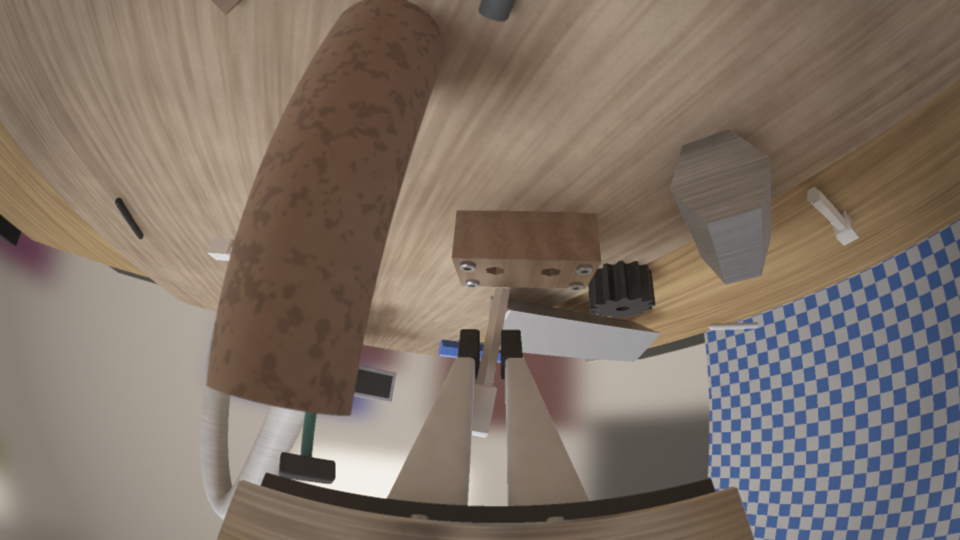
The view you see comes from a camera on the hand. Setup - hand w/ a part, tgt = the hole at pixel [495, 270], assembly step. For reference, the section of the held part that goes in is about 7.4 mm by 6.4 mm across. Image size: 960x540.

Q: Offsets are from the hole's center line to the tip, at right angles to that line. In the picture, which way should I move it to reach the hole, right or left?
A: left

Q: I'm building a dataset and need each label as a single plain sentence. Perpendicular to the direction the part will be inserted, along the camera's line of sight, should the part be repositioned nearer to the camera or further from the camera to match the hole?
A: It should be repositioned nearer to the camera.

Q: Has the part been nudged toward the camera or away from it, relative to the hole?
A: Away from it

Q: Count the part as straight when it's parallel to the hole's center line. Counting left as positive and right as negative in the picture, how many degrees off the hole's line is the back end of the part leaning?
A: 7°

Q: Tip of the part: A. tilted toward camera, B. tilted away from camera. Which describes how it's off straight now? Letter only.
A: B

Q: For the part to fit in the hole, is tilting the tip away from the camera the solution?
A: No

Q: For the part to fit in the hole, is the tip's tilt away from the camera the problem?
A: Yes
